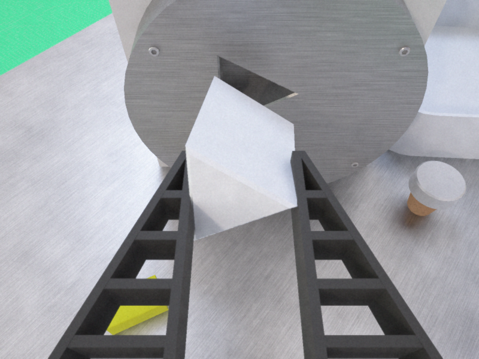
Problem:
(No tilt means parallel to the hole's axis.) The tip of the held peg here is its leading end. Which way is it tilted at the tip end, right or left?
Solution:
right

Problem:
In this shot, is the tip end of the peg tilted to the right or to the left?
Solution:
It's tilted to the right.

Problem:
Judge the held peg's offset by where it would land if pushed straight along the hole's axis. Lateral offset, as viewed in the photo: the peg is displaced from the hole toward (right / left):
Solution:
Left

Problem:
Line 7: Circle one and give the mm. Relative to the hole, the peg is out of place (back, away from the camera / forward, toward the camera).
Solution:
Forward, toward the camera, 7.4 mm

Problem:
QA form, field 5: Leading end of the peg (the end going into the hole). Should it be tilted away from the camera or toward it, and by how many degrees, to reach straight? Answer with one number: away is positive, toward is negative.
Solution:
-19°

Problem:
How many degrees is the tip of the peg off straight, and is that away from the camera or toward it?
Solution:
19°, away from the camera
